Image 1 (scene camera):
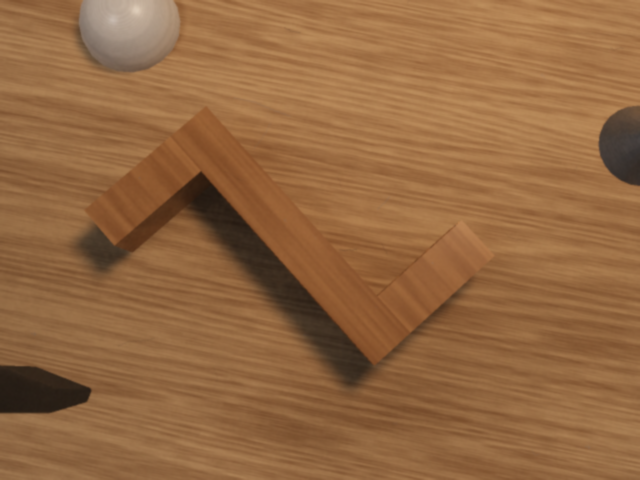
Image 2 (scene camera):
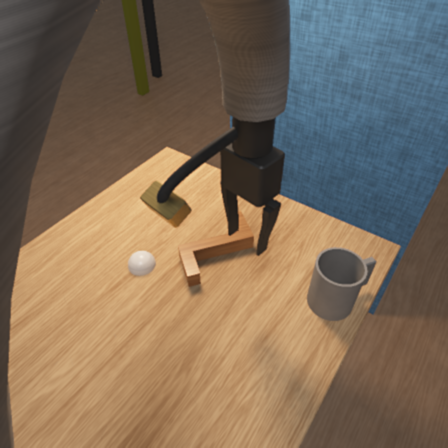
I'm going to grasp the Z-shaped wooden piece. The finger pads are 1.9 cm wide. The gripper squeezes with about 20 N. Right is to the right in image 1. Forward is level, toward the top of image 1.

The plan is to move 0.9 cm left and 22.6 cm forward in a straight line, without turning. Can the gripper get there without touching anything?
Yes
